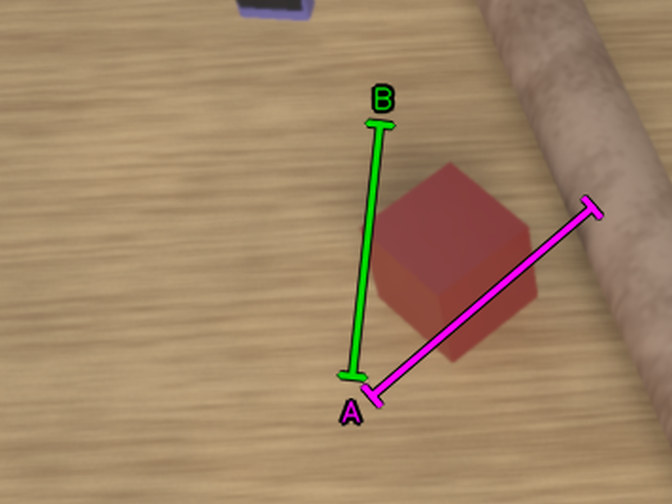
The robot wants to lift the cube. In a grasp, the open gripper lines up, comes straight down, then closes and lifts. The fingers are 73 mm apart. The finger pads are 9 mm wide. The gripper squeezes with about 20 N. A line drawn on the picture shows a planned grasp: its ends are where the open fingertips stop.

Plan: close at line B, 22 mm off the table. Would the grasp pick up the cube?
No.
